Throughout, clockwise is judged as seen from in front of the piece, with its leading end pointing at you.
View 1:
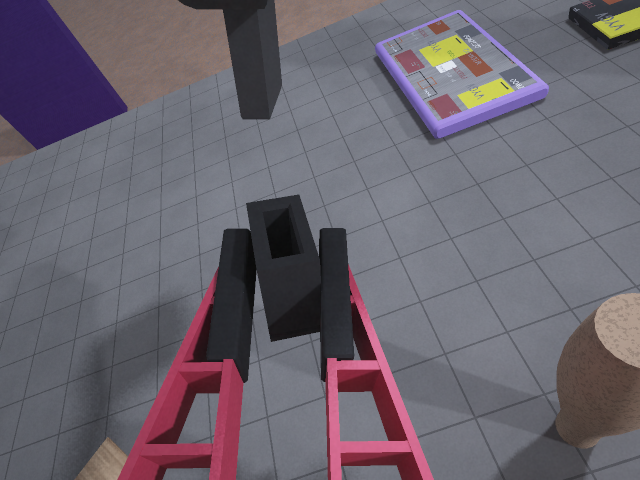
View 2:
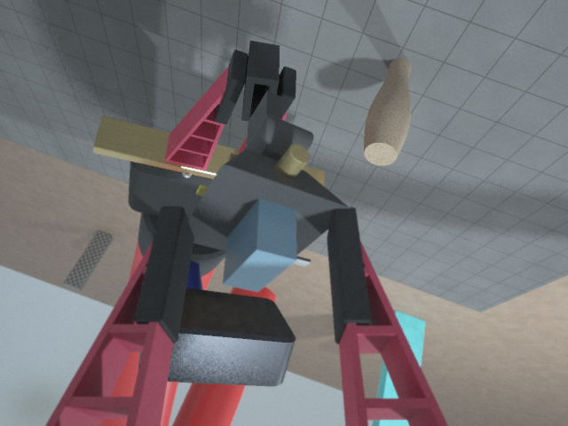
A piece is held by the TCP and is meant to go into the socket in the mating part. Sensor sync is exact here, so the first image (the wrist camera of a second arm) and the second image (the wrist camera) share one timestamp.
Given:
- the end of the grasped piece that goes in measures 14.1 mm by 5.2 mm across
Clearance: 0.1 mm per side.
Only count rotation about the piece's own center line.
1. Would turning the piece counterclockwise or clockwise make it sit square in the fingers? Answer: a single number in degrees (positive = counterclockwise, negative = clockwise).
-28

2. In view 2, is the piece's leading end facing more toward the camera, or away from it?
away
